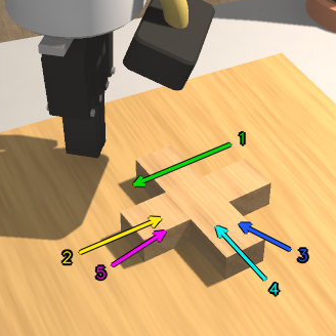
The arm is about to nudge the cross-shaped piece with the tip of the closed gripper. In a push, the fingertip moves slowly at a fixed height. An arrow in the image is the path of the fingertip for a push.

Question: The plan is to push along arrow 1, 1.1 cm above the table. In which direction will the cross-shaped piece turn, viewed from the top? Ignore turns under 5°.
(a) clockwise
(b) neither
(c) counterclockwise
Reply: c
